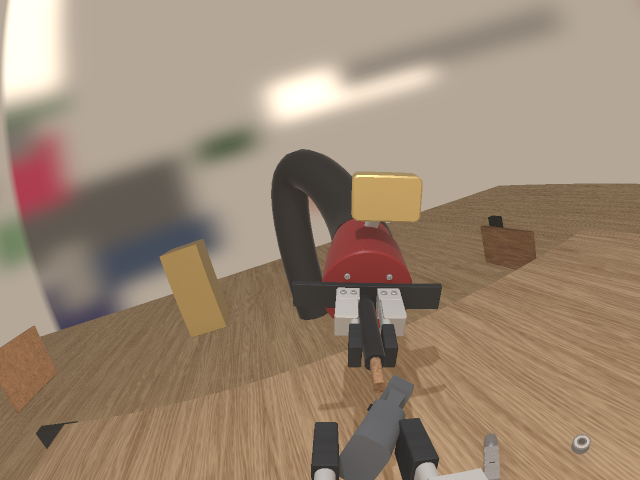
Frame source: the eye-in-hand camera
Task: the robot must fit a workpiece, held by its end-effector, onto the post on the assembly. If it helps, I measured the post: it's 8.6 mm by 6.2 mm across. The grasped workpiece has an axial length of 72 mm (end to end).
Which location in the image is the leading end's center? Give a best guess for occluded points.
[397, 391]
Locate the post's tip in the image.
[379, 387]
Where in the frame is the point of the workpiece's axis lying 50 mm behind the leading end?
[376, 433]
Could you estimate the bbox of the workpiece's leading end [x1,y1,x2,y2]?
[380, 373, 414, 407]
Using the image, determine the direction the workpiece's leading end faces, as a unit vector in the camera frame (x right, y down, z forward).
[0.38, 0.11, 0.92]
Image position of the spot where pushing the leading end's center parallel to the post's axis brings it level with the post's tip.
[395, 381]
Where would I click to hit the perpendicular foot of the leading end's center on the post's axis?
[380, 397]
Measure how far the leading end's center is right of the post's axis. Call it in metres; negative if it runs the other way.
0.0092
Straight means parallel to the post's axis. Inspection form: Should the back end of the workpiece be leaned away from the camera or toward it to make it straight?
The back end should be leaned 31° away from the camera.
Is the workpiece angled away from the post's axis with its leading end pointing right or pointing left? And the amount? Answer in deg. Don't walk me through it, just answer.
right, 14°
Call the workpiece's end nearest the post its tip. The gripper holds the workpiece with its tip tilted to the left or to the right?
The tip is tilted to the right.
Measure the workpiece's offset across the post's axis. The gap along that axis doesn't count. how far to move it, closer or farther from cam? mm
farther, 2.6 mm
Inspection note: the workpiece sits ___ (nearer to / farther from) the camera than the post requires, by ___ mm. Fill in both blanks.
Nearer to, 2.6 mm
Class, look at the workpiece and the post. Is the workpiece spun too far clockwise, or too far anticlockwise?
clockwise
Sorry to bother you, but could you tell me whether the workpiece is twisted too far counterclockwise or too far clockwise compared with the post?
Clockwise
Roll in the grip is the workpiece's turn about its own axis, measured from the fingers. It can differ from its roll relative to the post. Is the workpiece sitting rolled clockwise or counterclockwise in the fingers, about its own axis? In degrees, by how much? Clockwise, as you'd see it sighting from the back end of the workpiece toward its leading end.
clockwise, 26°
